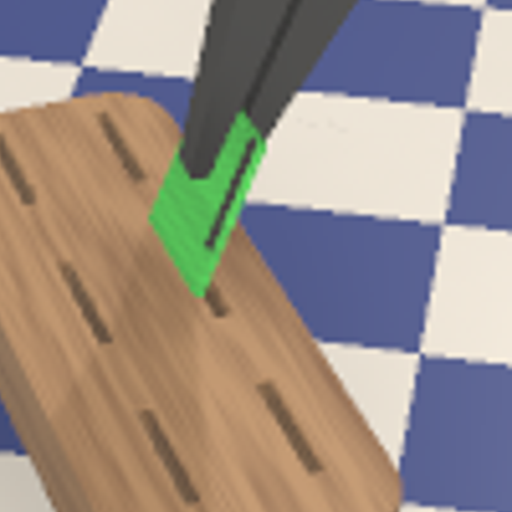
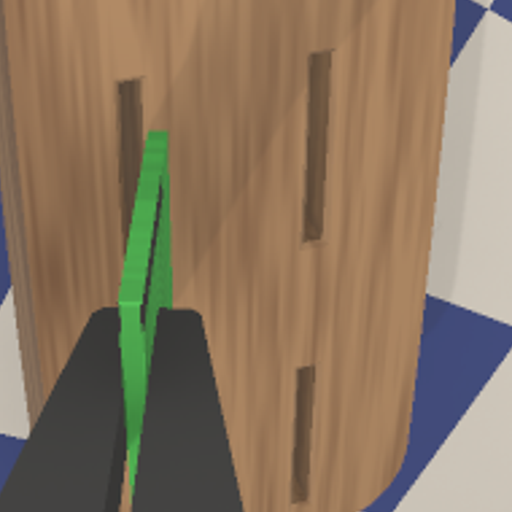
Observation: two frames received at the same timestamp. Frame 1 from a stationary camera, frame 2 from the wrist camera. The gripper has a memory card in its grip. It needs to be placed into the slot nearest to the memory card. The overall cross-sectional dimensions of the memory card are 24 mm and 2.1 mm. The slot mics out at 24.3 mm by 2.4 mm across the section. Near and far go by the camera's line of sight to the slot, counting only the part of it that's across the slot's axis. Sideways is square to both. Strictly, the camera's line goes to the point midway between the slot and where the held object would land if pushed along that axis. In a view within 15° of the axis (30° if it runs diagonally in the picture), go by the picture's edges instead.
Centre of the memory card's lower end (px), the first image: (174, 257)
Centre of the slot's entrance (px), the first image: (198, 274)
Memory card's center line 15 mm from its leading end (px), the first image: (204, 188)
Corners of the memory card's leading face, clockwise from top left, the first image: (147, 219), (157, 220), (203, 297), (192, 296)
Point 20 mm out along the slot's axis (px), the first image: (200, 183)
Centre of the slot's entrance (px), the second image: (135, 184)
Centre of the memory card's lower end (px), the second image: (161, 225)
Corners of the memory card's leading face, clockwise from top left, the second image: (148, 129), (168, 129), (173, 313), (155, 313)
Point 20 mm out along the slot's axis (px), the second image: (192, 282)
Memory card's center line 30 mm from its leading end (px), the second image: (137, 398)
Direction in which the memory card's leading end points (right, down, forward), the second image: [0.02, -0.61, 0.79]
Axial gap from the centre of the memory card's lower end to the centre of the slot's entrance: 0.5 mm
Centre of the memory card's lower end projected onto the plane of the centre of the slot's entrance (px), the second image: (159, 223)
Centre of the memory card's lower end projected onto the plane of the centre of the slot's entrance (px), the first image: (174, 260)
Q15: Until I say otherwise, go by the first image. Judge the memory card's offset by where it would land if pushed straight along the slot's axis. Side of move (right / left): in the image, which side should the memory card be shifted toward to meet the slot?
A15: Right
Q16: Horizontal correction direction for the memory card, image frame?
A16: right
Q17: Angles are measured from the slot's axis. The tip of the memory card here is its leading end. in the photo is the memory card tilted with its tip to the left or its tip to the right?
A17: left
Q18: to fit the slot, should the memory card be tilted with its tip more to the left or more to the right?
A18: right
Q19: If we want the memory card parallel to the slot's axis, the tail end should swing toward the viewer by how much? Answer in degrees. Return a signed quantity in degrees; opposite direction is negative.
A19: 7
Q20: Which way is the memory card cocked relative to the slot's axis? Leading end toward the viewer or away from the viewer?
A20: Toward
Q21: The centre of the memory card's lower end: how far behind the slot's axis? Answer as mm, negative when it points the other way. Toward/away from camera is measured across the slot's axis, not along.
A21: 4.2
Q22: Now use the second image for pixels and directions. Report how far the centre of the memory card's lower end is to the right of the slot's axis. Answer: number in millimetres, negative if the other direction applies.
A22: 0.2
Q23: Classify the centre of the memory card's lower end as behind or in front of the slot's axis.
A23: Behind
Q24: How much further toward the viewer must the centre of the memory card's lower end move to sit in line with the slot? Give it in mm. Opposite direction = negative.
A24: 6.1
